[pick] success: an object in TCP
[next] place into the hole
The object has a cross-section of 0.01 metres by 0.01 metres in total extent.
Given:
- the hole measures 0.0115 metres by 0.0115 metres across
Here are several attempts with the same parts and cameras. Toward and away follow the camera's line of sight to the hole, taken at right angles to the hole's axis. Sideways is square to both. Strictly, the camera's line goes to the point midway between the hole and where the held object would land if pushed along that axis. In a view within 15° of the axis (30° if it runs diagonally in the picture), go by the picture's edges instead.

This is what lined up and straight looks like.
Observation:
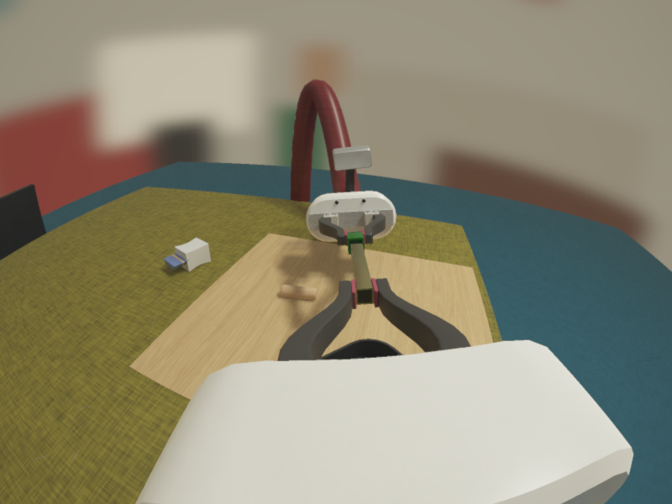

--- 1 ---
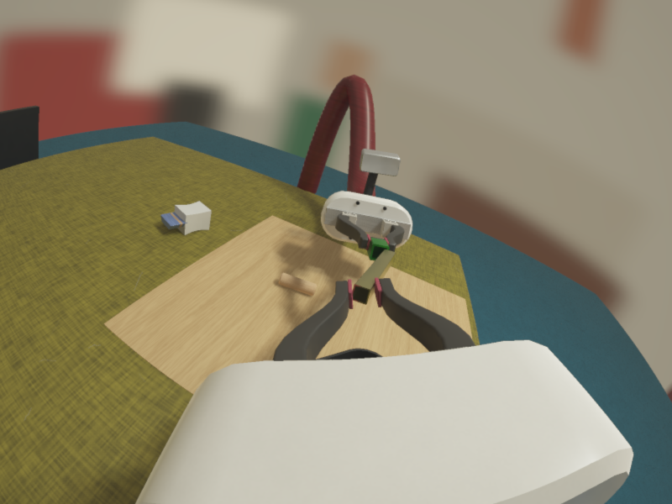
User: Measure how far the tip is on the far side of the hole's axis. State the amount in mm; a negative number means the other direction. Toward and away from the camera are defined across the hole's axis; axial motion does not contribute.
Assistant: 5.1
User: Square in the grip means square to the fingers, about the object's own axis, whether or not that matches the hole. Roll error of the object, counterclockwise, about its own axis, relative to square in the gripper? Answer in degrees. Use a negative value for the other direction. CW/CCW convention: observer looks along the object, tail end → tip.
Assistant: -17
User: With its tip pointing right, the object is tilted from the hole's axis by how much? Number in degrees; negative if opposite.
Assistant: 15
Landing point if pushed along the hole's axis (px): (388, 255)
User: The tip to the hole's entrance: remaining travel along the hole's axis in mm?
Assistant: Unclear from this far: about 0 to 8 mm. A closer look would settle it.

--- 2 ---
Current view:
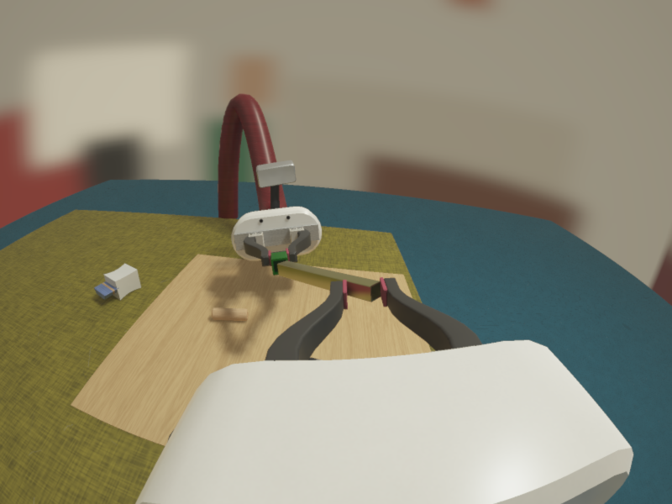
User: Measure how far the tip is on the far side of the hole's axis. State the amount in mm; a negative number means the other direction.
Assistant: -6.0
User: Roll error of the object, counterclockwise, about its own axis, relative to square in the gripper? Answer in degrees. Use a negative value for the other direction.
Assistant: 2
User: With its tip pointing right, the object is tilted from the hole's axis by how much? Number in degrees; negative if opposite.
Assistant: -33
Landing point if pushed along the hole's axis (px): (281, 259)
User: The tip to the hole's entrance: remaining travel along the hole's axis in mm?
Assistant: Unclear from this far: about 3 to 30 mm. A closer look would settle it.

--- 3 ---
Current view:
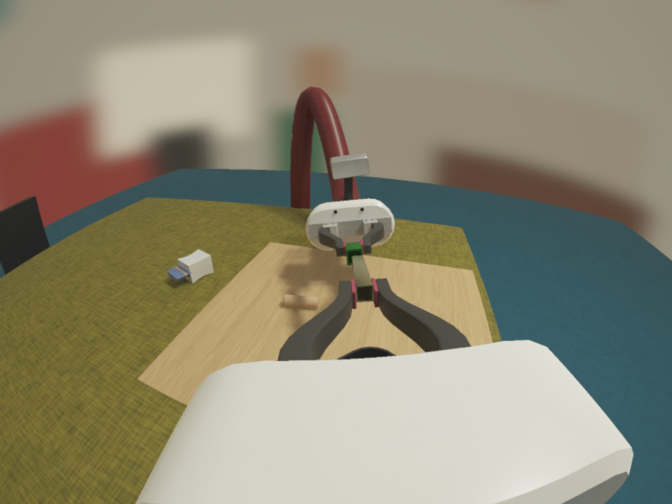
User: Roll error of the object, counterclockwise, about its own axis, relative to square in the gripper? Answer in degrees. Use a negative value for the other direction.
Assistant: 0
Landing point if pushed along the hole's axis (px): (356, 256)
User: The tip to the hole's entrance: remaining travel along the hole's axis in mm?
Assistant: Unclear from this far: about 0 to 19 mm. A closer look would settle it.
